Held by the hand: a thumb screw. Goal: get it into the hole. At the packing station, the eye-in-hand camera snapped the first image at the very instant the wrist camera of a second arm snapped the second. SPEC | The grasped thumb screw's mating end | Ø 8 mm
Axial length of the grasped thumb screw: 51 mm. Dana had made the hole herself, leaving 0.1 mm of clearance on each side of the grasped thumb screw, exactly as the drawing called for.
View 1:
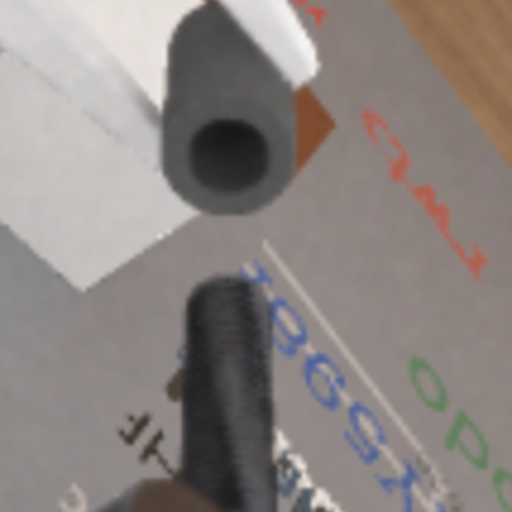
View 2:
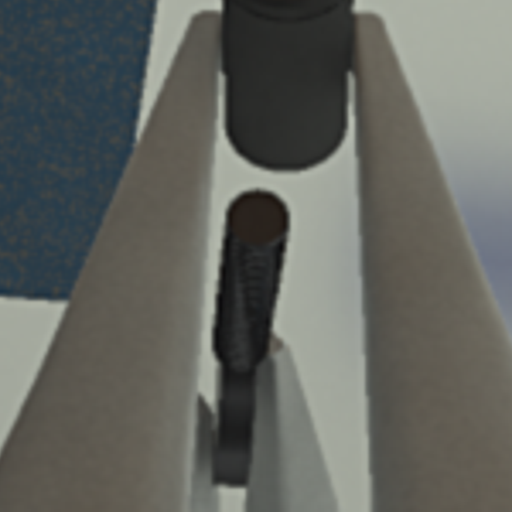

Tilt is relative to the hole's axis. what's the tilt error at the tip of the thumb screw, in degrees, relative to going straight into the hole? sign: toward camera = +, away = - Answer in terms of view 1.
+7°
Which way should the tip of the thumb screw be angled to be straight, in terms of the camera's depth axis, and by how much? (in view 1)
Away from the camera, 7°
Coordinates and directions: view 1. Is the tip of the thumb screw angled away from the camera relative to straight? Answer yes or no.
no
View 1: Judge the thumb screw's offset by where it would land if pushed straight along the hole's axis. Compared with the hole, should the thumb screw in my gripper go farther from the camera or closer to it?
It should go closer to the camera.
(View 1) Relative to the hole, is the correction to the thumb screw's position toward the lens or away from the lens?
Toward the lens
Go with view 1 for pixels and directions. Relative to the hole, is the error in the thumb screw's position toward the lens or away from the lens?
Away from the lens
